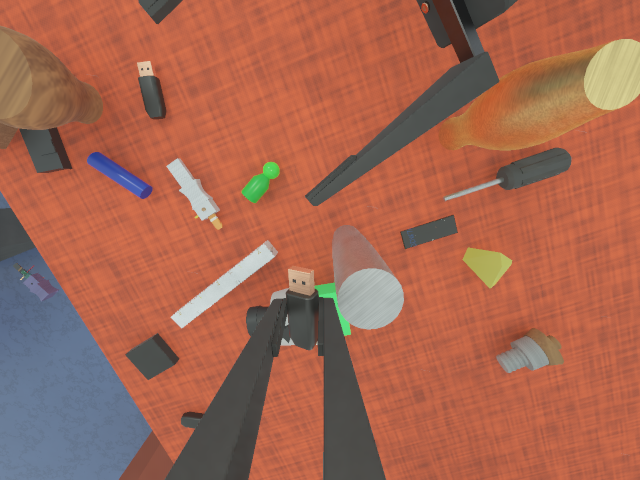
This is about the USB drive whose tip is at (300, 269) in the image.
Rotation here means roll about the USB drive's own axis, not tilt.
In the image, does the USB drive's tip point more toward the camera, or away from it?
Toward

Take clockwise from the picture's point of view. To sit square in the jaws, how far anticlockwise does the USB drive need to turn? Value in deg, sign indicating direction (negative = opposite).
26

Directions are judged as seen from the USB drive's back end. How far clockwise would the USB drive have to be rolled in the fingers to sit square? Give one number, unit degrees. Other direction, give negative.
26

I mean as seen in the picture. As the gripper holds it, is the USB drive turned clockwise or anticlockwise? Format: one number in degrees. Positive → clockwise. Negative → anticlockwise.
26
